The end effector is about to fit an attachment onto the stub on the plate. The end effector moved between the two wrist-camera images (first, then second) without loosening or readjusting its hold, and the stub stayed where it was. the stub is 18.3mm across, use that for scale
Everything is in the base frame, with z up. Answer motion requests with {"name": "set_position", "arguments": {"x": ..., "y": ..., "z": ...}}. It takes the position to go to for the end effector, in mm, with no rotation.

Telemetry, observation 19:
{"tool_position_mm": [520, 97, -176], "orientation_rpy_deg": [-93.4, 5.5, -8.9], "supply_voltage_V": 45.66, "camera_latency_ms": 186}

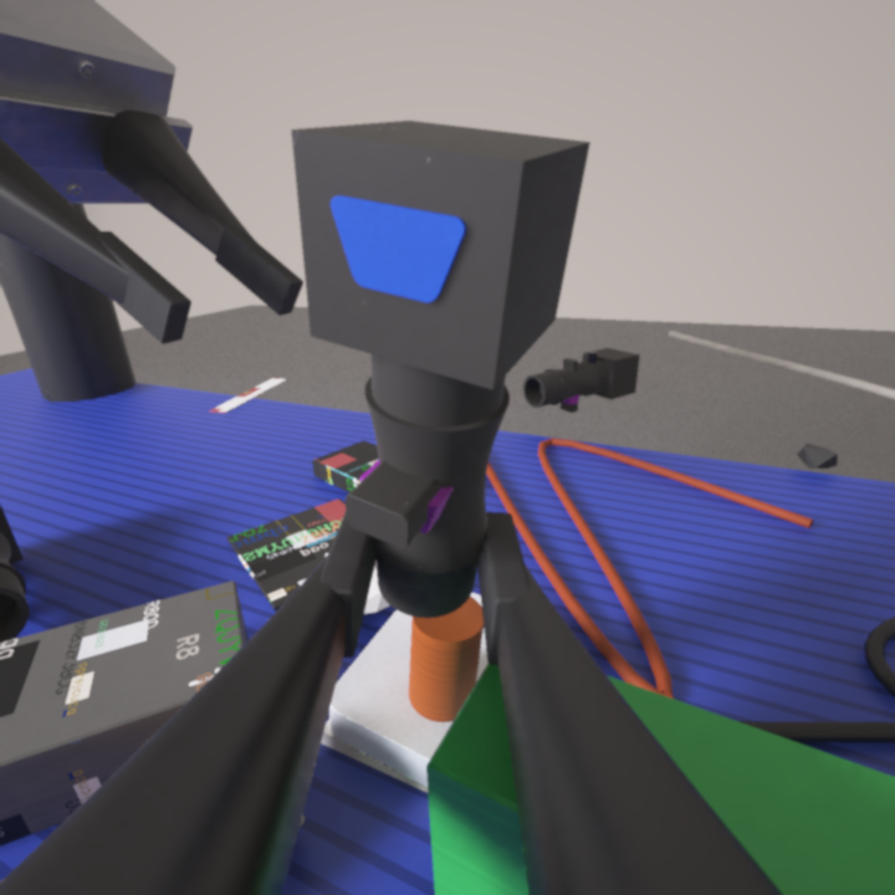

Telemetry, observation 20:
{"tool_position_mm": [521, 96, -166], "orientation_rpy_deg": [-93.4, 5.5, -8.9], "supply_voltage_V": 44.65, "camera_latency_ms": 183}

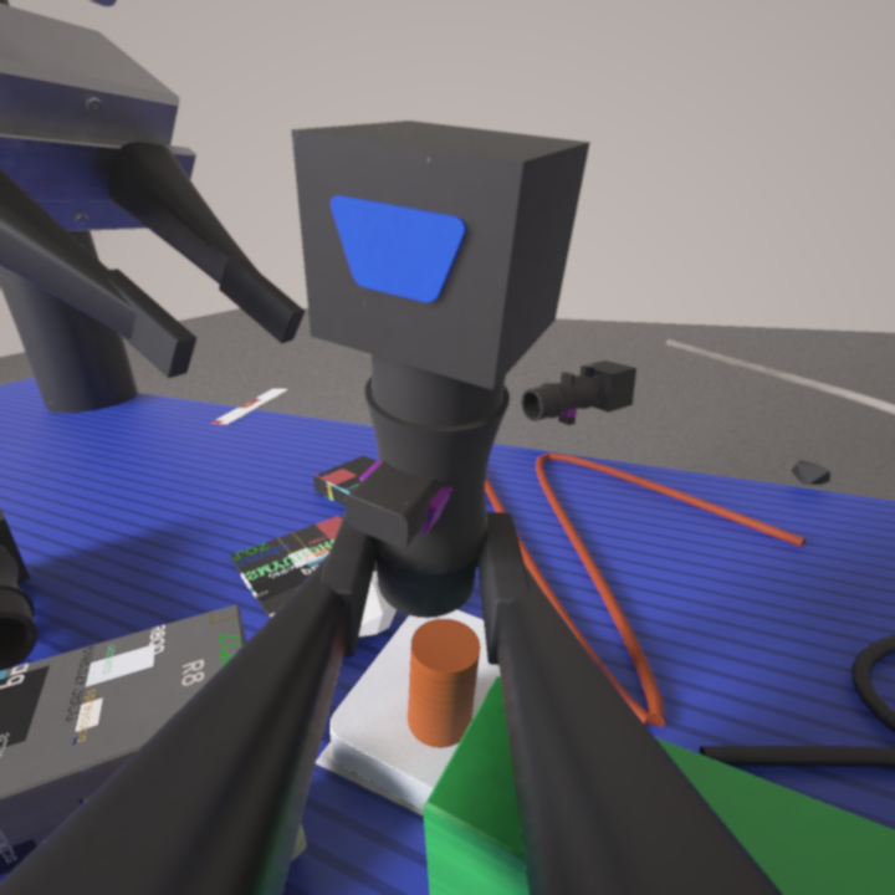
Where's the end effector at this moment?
[521, 96, -166]
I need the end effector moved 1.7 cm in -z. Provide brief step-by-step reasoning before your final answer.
Now at [521, 96, -166]
Move by [0, 0, -17]
x: 521 + 0 = 521
y: 96 + 0 = 96
z: -166 - 17 = -183
So: {"name": "set_position", "arguments": {"x": 521, "y": 96, "z": -183}}
